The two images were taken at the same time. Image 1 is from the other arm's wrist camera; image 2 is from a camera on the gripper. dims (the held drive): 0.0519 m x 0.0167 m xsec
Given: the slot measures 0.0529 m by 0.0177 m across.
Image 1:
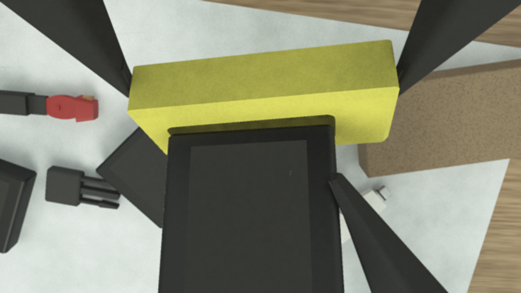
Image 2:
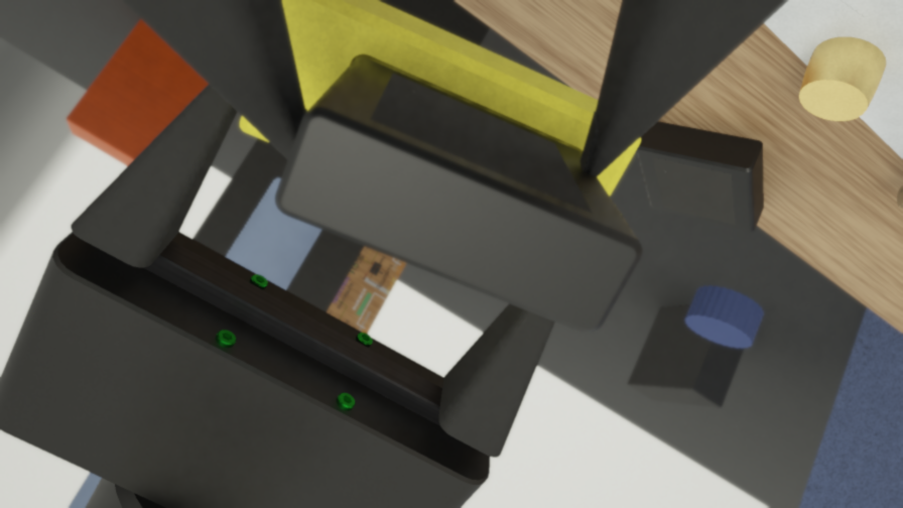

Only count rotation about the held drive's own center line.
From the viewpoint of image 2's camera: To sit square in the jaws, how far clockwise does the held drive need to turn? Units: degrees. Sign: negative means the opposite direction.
-23
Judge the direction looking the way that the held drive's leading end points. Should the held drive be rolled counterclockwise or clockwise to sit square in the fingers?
counterclockwise
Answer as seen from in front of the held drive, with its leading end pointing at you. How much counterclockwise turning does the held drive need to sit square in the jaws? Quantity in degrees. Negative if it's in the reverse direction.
-23
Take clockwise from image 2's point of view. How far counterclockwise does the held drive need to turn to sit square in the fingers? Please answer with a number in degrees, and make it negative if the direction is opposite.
23
